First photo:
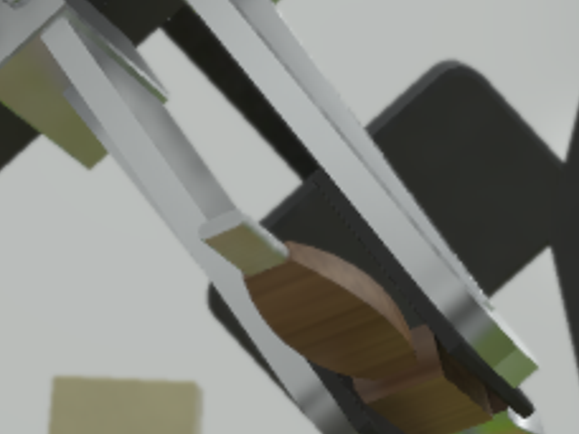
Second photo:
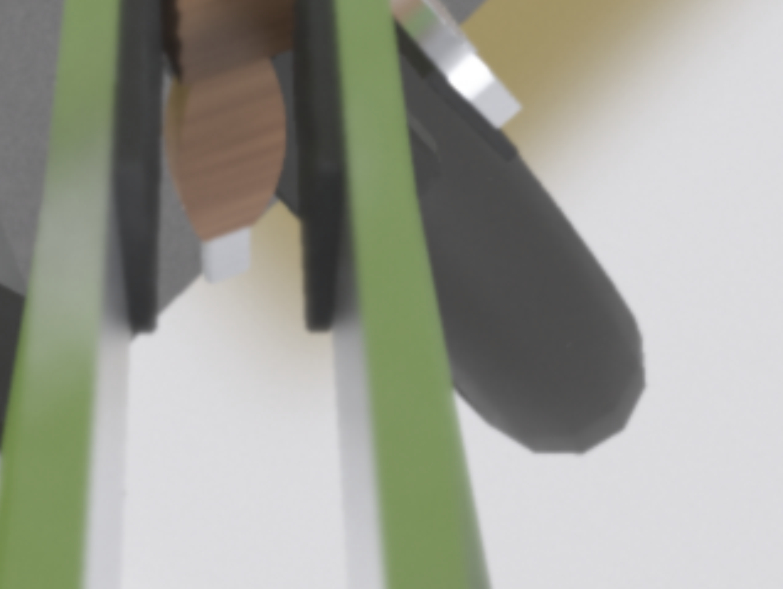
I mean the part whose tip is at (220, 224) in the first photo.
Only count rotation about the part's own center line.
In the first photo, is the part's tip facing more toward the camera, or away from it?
toward
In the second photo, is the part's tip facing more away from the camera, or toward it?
away
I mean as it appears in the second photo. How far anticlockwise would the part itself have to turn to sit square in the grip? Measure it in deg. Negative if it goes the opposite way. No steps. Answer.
-22
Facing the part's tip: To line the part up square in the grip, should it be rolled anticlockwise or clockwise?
anticlockwise
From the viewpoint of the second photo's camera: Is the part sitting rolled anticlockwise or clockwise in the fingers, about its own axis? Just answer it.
anticlockwise
